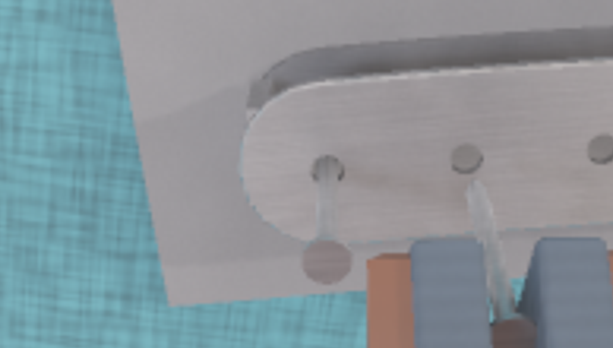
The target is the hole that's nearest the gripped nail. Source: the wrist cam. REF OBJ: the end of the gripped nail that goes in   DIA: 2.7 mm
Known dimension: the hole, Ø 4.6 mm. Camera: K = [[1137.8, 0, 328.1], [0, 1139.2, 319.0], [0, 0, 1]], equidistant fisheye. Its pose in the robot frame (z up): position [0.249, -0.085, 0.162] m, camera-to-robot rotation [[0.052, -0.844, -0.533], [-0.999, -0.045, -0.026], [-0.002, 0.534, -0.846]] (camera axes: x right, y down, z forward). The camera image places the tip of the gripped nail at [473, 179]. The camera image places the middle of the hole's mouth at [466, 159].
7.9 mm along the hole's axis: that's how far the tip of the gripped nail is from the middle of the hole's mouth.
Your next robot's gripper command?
Move the gripped nail 0.7 mm further from the camera. Then guide it straight in.
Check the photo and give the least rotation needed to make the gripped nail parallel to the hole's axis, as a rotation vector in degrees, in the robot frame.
[0, 0, 0]
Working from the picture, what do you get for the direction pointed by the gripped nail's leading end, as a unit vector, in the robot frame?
[0.00, 0.00, -1.00]
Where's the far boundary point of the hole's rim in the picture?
[470, 174]
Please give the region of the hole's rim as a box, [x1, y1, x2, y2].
[449, 144, 482, 174]
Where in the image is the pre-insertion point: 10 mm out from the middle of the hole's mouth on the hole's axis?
[474, 191]
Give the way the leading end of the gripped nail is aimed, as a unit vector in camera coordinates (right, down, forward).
[0.01, -0.53, 0.85]
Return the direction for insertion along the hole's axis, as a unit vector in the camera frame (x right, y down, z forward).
[0.00, -0.53, 0.85]
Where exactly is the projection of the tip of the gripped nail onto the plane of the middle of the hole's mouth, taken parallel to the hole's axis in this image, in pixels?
[466, 154]
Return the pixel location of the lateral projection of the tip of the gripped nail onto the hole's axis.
[472, 184]
